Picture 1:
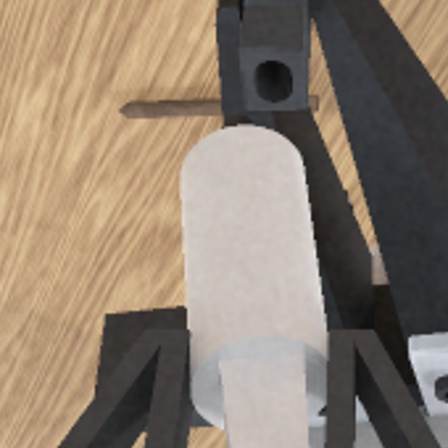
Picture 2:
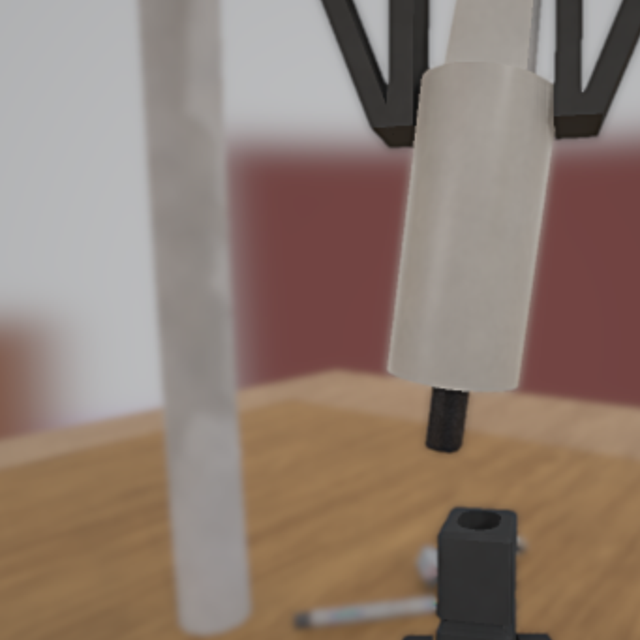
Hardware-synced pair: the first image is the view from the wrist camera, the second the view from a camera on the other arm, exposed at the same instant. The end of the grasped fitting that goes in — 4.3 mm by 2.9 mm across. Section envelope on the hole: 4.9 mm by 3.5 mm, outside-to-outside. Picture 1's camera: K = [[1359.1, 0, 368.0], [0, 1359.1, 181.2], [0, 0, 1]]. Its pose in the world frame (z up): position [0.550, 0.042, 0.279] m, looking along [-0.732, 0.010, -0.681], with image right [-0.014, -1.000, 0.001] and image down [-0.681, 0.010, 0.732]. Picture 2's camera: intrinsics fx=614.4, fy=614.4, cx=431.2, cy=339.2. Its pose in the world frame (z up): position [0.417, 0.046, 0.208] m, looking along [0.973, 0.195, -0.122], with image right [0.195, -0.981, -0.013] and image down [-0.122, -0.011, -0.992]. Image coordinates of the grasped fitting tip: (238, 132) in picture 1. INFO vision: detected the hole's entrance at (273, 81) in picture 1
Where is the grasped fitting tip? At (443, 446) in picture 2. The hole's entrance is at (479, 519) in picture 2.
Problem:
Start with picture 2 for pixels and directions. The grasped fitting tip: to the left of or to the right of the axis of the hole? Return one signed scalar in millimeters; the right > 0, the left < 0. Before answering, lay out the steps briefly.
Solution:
Tip at (443, 446), hole at (479, 519)
Gap along the axis ≈ 6.1 mm
Pushed straight in, it lands at (443, 520)
Its miss has a component of 35.7 px to the left
Scale that way ≈ 12.16 px/mm
Offset = 35.7 / 12.16 = 2.9 mm
So: -2.9
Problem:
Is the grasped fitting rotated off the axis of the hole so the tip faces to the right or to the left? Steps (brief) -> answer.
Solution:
Tip at (443, 446)
30 mm back along its center line: (493, 68)
If it were straight, that would be at (445, 73)
The difference has a component of 47.7 px to the right
At about 12.8 px/mm, that's 47.7 / 12.8 = 3.7 mm
Its tail end leans asin(3.7 / 30) = 7° that way, so its tip points to the left
So: Left
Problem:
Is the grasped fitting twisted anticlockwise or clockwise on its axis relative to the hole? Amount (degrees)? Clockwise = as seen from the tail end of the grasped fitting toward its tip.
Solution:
Clockwise, 2°
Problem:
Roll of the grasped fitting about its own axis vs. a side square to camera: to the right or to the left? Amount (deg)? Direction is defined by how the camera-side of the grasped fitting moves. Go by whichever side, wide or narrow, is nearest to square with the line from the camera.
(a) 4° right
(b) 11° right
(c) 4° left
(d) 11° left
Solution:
d
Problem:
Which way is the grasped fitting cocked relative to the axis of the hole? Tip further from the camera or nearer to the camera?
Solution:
Further
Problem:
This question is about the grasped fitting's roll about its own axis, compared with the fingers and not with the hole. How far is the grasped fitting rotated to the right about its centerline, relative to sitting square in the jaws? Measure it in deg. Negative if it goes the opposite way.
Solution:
-2
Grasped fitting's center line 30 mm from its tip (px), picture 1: (264, 405)
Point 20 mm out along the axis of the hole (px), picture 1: (260, 235)
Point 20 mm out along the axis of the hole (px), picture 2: (481, 276)
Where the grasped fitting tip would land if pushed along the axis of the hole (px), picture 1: (243, 89)
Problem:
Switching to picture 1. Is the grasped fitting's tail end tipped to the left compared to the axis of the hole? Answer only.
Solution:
No
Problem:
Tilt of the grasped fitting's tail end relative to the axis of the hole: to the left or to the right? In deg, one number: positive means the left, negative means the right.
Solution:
-8
